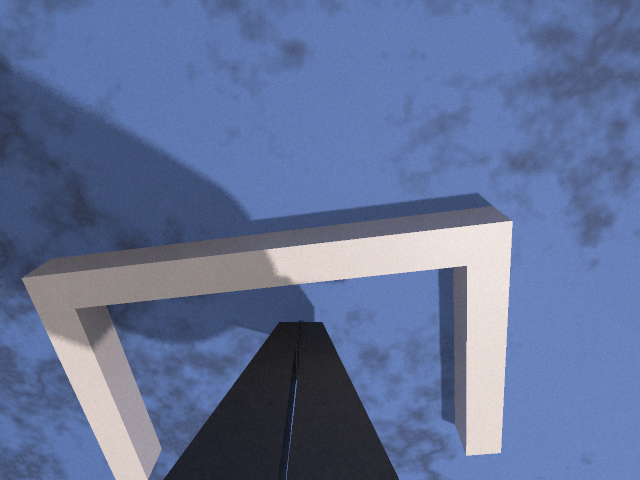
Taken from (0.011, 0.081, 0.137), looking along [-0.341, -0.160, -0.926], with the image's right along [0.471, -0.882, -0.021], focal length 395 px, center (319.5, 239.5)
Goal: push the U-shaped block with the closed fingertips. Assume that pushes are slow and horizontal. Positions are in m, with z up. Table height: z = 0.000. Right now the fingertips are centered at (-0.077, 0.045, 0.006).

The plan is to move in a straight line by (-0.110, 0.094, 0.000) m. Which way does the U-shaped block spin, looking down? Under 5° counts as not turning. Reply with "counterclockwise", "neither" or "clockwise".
neither
